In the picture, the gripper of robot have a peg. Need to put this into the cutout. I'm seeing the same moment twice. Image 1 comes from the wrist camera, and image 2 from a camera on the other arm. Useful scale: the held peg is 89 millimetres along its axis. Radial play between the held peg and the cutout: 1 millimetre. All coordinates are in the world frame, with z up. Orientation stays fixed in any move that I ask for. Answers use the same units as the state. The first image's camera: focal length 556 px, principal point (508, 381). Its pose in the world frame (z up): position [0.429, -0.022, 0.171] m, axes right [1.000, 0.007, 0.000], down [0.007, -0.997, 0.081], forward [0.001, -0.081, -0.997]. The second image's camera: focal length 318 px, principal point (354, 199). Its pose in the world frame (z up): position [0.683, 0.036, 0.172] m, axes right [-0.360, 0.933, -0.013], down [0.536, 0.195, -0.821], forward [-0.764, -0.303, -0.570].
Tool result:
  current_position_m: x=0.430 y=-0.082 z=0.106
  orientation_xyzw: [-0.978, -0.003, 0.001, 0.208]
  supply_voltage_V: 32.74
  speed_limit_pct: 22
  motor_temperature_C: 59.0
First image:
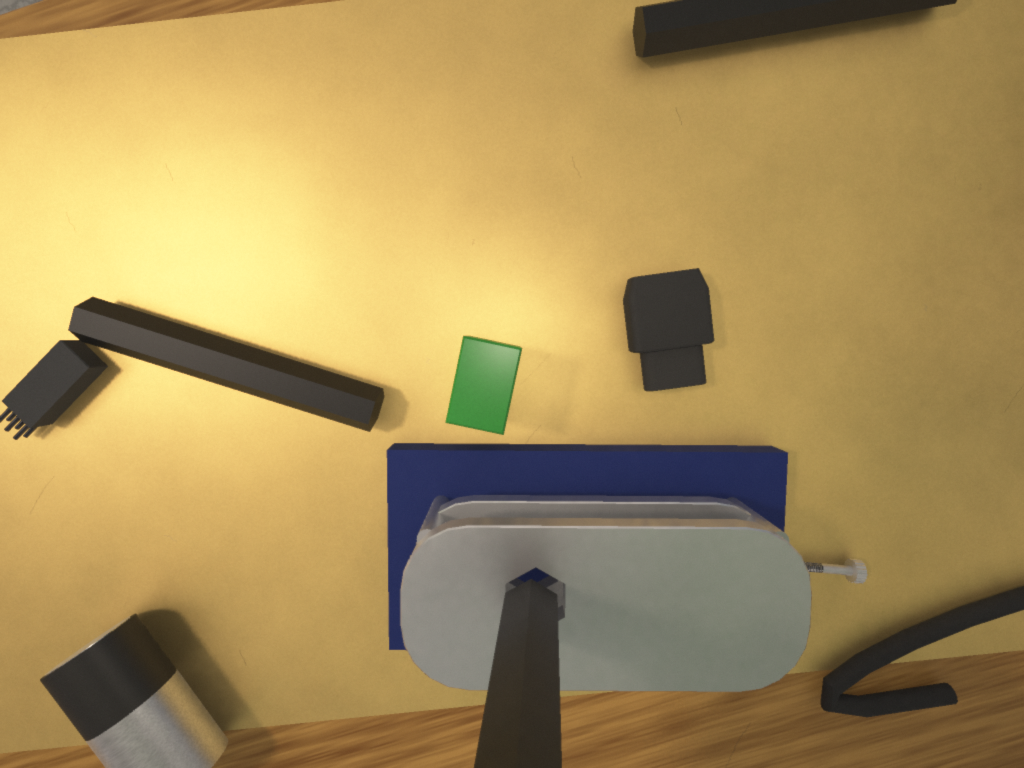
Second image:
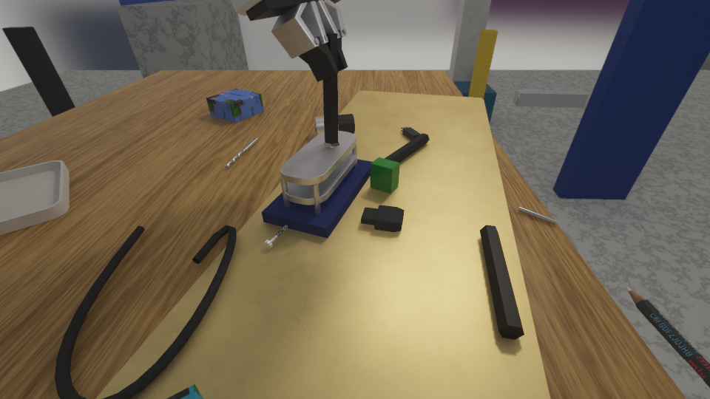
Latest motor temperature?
59.0 C
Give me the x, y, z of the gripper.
x=0.430 y=-0.082 z=0.106
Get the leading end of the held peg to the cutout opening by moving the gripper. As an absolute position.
x=0.431 y=-0.081 z=0.104
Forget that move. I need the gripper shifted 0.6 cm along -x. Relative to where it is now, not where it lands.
x=-0.006 y=0.000 z=0.000
